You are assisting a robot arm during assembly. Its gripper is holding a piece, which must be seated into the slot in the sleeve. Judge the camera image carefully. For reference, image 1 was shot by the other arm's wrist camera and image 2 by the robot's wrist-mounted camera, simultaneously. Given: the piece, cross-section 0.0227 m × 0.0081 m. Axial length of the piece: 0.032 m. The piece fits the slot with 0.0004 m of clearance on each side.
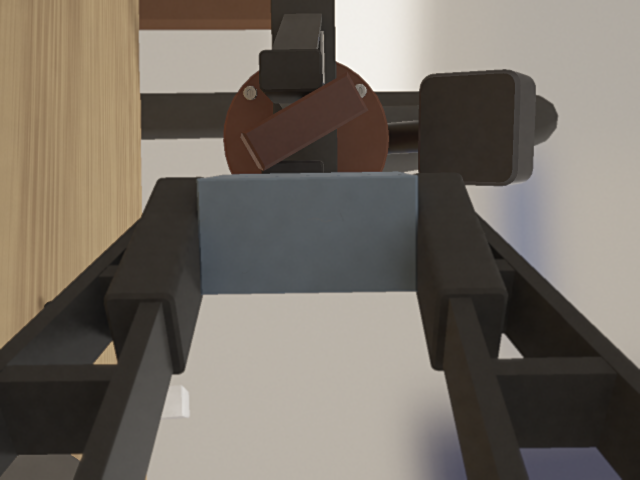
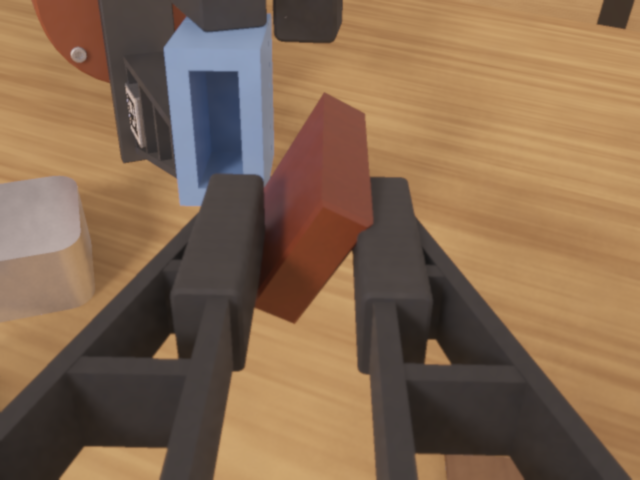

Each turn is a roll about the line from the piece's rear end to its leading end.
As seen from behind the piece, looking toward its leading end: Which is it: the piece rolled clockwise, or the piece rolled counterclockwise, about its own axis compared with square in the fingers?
Clockwise

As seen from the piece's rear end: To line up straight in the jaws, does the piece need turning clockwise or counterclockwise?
Counterclockwise

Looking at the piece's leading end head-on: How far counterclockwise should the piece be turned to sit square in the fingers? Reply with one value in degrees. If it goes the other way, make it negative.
-29

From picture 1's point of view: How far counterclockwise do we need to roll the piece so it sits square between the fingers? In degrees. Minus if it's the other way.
-29
